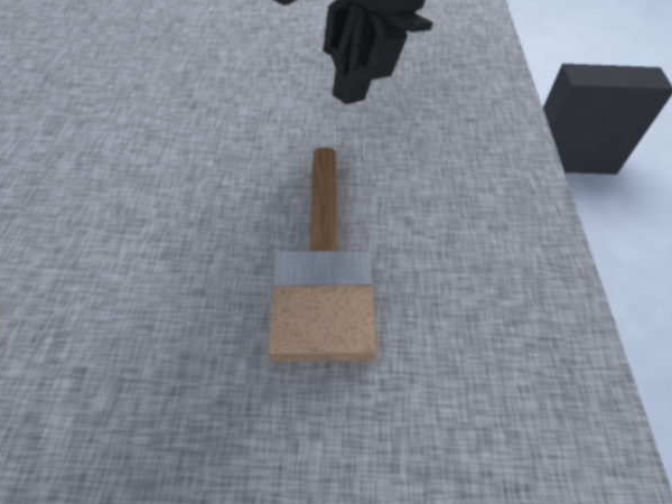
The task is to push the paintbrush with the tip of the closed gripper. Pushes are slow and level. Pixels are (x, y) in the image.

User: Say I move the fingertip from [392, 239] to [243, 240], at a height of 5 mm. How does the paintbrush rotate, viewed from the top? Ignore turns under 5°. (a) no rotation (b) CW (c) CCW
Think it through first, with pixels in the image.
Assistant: In the image, it goes mostly left.
The center of mass is at [323, 264].
The push's line passes above the center of mass.
Pushing left, above the center of mass, turns it counterclockwise.
Answer: c
